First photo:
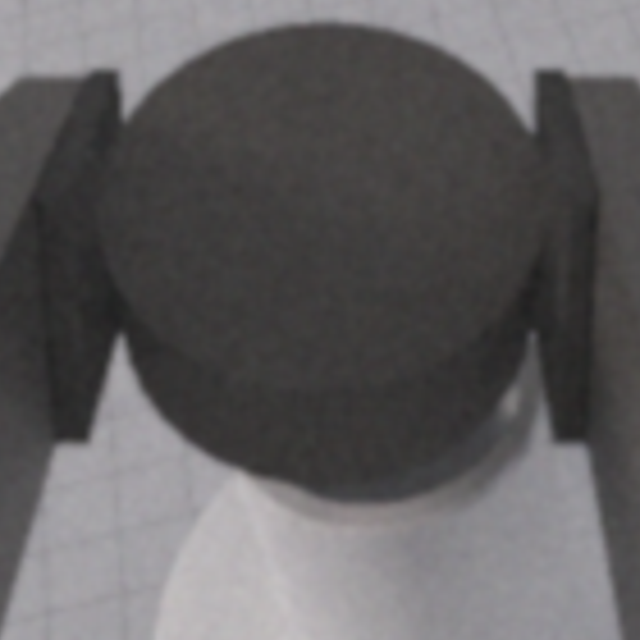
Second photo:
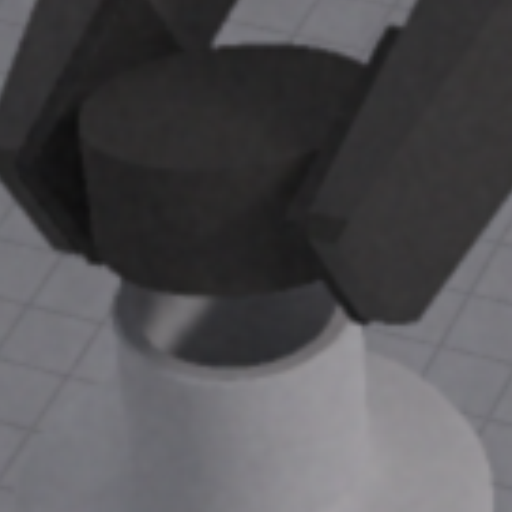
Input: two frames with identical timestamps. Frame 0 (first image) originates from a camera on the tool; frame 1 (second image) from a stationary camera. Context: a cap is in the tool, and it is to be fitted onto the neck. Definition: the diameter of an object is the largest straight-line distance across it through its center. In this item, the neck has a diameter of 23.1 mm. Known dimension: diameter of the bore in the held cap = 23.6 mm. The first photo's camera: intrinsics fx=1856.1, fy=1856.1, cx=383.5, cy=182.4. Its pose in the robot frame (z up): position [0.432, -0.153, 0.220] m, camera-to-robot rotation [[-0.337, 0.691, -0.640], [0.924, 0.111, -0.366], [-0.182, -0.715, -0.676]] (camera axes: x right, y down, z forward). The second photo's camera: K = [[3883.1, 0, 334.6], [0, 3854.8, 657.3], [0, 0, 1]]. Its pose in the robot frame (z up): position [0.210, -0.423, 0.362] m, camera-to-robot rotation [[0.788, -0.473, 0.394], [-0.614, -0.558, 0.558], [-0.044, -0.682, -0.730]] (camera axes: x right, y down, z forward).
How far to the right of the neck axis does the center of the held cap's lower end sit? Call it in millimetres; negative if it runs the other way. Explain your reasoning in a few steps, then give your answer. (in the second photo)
Lower end at x=245, y=230, neck at x=235, y=299
Gap along the axis ≈ 9.5 mm
Pushed straight on, it lands at x=251, y=309
Its miss has a component of 15.6 px to the right
Scale that way ≈ 10.83 px/mm
Offset = 15.6 / 10.83 = 1.4 mm
Final answer: +1.4
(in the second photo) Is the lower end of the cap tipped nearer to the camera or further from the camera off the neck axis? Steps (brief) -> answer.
If it were straight, the cap would be seen about 49° from end-on
It's seen about 65° from end-on
Its top leans 65 - 49 = 16° further from the camera, so its lower end points nearer to the camera
Final answer: Nearer
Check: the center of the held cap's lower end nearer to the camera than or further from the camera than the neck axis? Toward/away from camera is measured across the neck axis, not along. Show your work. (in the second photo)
The second photo: lower end at x=245, y=230, neck at x=235, y=299
The first photo: lower end at x=327, y=301, neck at x=384, y=394
Let g be the gap along the axis, d the offset away from the second photo's camera, and s the offset to the right in the second photo
s ≈ 1.4 mm
In the second photo it looks 6.1 mm out along the axis: 0.75 g + 0.66 d = 6.1
In the first photo it looks 6.9 mm out along the axis: 0.66 g - 0.69 d - 0.3 s = 6.9
Solving: g = 9.5 mm, d = -1.5 mm
Final answer: Nearer
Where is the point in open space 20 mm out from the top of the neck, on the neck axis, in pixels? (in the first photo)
x=325, y=188
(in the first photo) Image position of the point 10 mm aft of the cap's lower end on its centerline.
x=323, y=216
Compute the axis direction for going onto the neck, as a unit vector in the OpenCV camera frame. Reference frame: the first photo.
[0.18, 0.71, 0.68]
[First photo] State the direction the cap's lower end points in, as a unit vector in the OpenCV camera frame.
[0.00, 0.58, 0.81]
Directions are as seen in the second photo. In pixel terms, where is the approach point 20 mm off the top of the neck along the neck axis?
x=221, y=131
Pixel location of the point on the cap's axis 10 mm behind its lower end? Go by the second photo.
x=233, y=130
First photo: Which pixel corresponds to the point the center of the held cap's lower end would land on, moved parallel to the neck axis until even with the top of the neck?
x=355, y=393
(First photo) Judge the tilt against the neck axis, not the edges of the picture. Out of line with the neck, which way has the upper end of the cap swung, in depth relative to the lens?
Toward the lens
